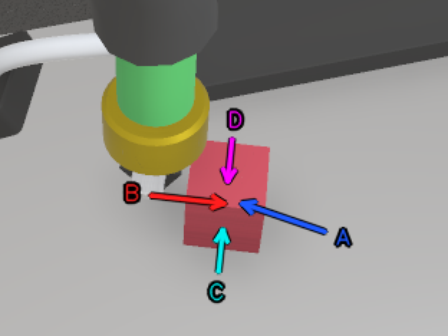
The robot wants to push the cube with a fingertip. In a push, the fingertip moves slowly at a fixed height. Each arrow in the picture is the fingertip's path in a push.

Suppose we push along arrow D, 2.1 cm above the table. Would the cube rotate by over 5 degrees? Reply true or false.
false
